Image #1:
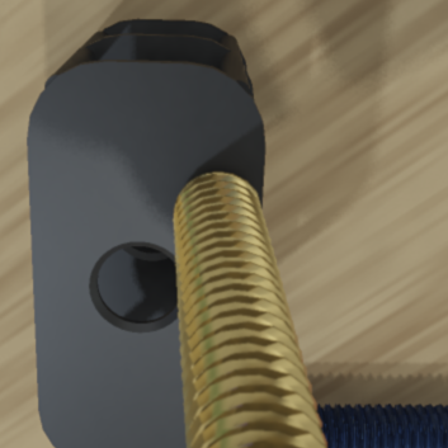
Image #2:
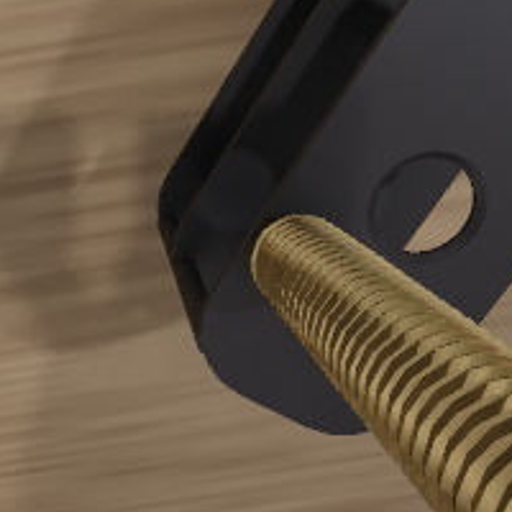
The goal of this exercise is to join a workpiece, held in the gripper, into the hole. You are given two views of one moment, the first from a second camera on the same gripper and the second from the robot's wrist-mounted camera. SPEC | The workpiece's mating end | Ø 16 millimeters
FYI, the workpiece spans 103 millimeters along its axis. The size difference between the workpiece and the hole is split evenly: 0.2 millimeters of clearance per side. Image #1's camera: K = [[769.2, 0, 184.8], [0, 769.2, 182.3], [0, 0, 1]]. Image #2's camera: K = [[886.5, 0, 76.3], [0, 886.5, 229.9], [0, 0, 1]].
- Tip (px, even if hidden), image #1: [216, 209]
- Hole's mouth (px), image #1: [139, 288]
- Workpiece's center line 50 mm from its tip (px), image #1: [247, 397]
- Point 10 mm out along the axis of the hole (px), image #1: [134, 313]
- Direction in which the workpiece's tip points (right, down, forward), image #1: [-0.04, -0.43, 0.90]
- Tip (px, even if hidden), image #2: [297, 259]
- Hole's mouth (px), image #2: [427, 209]
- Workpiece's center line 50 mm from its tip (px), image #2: [425, 380]
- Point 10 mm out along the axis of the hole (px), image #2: [454, 231]
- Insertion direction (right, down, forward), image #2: [-0.03, -0.36, 0.93]
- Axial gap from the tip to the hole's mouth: 1 mm
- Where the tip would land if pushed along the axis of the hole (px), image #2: [295, 257]
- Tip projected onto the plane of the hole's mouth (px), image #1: [216, 207]

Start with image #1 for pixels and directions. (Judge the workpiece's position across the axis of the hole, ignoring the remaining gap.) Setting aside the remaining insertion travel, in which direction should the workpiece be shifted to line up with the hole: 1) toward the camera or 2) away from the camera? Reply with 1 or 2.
2

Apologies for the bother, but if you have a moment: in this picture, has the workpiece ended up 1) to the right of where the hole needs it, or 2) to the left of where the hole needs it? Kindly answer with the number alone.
1

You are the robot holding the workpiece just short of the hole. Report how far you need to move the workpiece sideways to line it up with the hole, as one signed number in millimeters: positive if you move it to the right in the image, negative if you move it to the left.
-13 mm

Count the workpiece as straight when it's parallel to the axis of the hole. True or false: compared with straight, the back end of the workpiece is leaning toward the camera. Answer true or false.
false

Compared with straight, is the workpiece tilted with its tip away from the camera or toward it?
It's tilted with its tip toward the camera.
